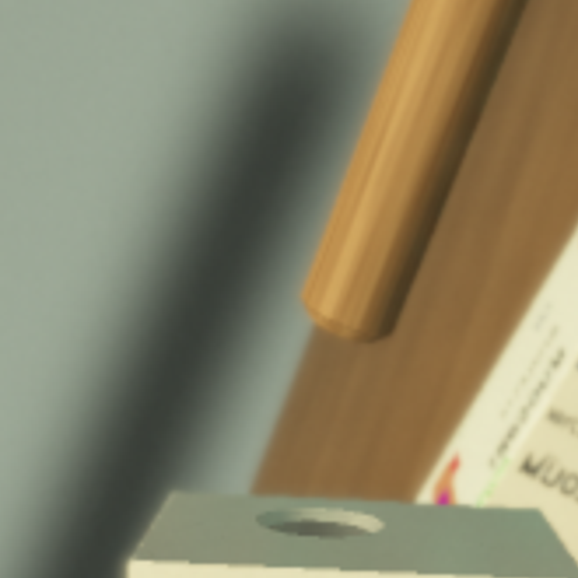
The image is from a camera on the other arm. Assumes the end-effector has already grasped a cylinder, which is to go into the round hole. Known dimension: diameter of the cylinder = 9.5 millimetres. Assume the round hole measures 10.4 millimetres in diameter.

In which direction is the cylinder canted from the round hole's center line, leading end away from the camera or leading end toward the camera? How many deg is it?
away, 8°

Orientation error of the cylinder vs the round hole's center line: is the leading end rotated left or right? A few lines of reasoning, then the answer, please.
Leading end at [341, 329]
20 mm back along its center line: [422, 122]
If it were straight, that would be at [351, 105]
The difference has a component of 70.4 px right
At about 11.06 px/mm, that's 70.4 / 11.06 = 6.4 mm
Its tail end leans asin(6.4 / 20) = 19° that way, so its leading end points left
Answer: left

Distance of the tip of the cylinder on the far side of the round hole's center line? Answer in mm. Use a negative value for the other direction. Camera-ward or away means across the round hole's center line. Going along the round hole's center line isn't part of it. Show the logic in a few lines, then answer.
Leading end at [341, 329], round hole at [319, 522]
Gap along the axis ≈ 18.3 mm
Pushed straight in, it lands at [332, 516]
Its miss has a component of 5.9 px away from the camera
Scale that way ≈ 2.22 px/mm
Offset = 5.9 / 2.22 = 2.7 mm
Answer: 2.7
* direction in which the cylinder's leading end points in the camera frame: [-0.37, 0.85, 0.37]
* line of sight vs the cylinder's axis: 78°
